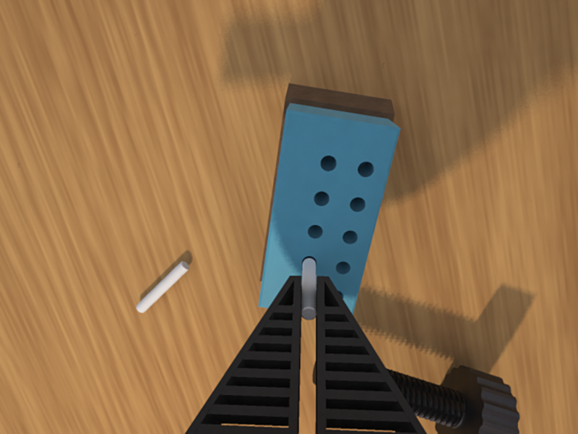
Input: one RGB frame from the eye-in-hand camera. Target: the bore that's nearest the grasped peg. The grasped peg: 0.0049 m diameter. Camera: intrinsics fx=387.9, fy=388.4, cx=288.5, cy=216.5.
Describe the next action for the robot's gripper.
It's lined up and straight, so slide it straight in.
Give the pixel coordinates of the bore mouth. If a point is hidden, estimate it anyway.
(309, 262)
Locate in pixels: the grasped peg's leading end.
(309, 263)
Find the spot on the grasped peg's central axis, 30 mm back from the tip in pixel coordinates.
(308, 309)
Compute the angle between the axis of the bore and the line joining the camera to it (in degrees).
28°
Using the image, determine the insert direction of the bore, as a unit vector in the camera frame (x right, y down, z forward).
[0.05, -0.37, 0.93]
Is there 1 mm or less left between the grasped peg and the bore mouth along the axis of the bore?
yes
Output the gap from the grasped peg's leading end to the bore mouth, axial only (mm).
0.2 mm
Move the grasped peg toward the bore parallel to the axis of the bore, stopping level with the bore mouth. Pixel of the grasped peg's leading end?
(309, 263)
